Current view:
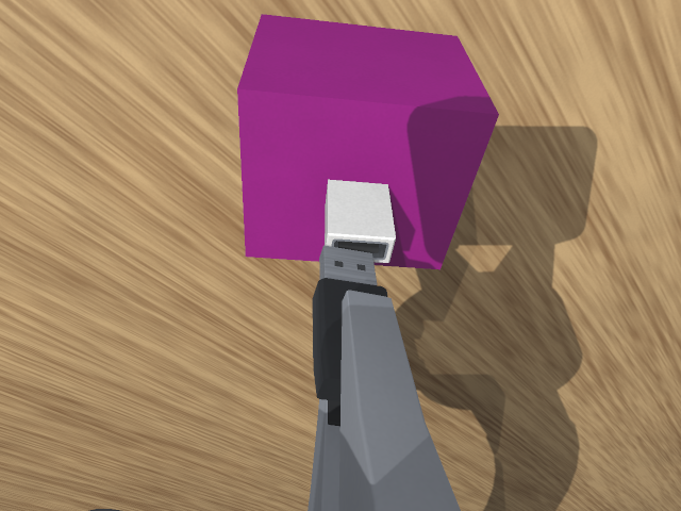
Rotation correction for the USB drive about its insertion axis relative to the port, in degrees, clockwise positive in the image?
-9
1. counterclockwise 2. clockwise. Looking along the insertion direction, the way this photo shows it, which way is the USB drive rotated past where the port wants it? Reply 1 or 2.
2
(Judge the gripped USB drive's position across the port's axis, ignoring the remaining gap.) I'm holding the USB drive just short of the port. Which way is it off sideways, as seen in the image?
Left.
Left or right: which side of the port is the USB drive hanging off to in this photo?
left
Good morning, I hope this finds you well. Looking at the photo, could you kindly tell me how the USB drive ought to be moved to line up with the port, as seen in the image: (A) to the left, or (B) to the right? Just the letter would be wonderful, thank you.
B
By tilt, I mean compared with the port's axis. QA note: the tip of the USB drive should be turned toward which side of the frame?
Right
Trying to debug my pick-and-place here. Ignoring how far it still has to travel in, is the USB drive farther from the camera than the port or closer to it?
Farther
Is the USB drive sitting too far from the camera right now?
Yes
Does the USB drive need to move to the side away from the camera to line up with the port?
No
